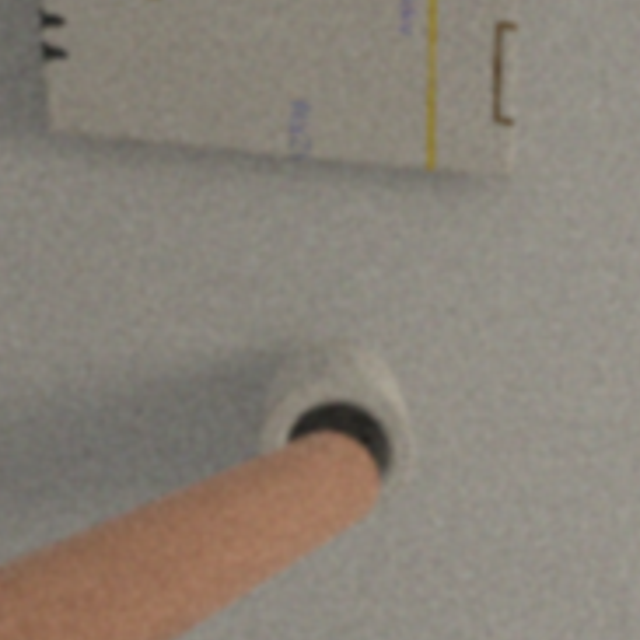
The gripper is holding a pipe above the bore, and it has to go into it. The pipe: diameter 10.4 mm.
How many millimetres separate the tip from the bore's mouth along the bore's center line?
Hard to tell from nearly end-on: roughly 0 to 17 mm. A side view would help.
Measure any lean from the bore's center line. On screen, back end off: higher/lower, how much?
Higher, 3°
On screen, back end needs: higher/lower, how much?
Lower, 3°
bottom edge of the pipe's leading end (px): (335,527)
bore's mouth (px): (338,451)
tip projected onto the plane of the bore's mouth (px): (329,455)
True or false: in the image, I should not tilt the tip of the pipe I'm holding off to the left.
False
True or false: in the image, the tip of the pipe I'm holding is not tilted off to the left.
True
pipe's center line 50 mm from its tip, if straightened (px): (331,625)
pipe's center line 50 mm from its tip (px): (81,611)
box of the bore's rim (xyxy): [285, 402, 389, 498]
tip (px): (330,480)
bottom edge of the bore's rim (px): (343,498)
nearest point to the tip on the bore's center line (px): (338,475)
